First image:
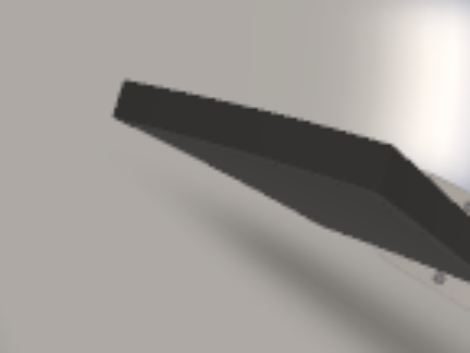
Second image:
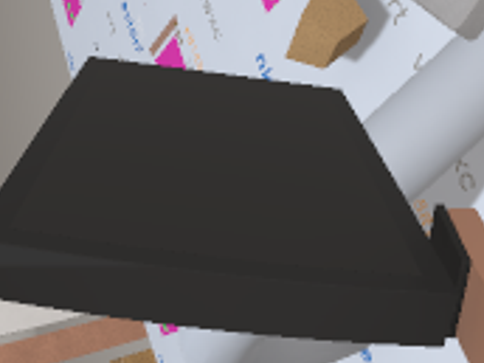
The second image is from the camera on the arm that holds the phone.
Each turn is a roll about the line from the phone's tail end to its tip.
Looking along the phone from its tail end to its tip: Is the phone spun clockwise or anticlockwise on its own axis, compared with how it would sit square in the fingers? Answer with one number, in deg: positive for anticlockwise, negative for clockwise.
-8
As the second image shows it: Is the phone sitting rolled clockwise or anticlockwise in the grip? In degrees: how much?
clockwise, 8 degrees
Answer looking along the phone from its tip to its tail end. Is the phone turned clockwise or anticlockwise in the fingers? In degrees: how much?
anticlockwise, 8 degrees
